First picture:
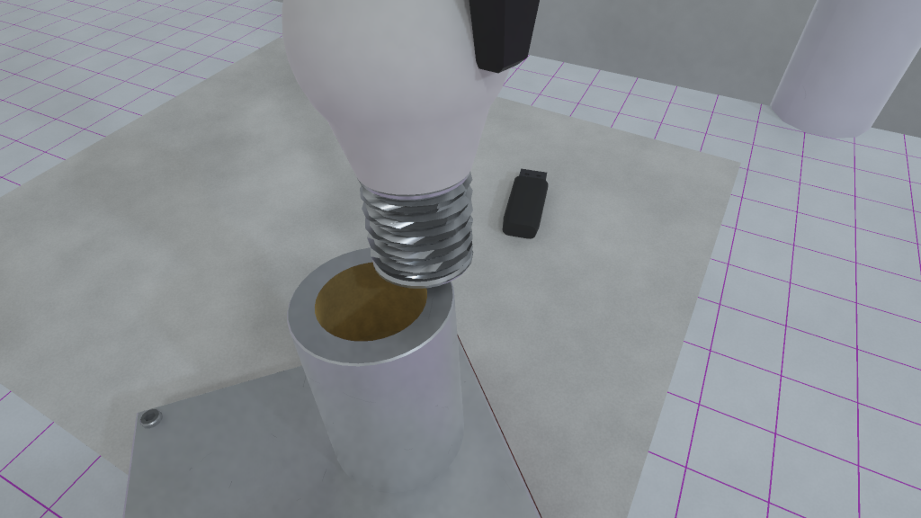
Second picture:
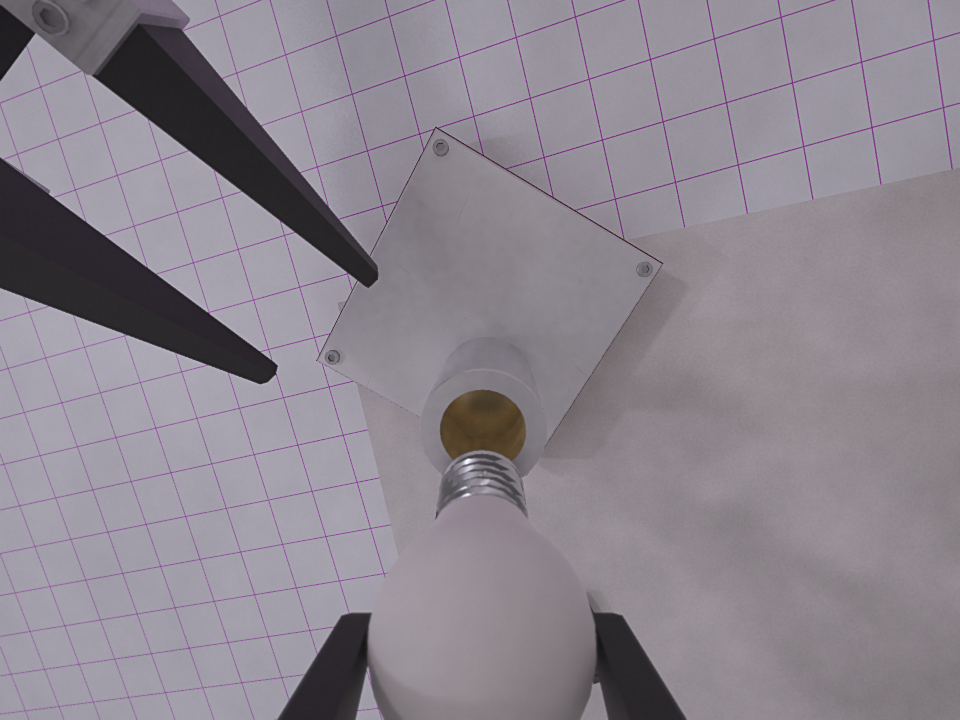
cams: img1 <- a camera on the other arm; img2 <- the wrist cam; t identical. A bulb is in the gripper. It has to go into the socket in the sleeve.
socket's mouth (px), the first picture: (371, 298)
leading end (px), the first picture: (423, 258)
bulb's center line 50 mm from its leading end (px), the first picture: (403, 54)
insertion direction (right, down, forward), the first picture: [0.05, 0.76, 0.65]
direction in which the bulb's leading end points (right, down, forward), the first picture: [0.04, 0.80, 0.60]
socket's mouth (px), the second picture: (482, 431)
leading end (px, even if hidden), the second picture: (481, 485)
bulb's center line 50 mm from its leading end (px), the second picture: (481, 616)
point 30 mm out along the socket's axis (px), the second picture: (479, 477)
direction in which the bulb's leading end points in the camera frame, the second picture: [0.00, -0.24, 0.97]
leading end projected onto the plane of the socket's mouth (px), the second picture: (481, 483)
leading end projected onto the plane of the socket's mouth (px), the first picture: (423, 261)

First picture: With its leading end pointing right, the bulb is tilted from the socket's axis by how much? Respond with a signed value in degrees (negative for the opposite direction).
-1.2

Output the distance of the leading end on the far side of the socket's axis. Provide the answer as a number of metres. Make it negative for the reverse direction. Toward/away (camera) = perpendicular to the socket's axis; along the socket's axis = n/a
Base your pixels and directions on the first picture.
0.0104

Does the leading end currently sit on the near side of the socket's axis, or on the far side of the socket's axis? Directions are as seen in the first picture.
far side

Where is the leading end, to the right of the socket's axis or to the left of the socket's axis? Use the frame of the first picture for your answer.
right

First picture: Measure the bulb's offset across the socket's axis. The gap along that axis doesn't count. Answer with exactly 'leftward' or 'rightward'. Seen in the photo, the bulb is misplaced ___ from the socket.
rightward

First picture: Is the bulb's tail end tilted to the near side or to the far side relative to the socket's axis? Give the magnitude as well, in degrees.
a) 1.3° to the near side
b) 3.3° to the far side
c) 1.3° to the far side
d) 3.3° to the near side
b

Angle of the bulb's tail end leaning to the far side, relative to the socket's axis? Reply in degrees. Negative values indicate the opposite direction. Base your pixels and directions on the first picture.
3.3
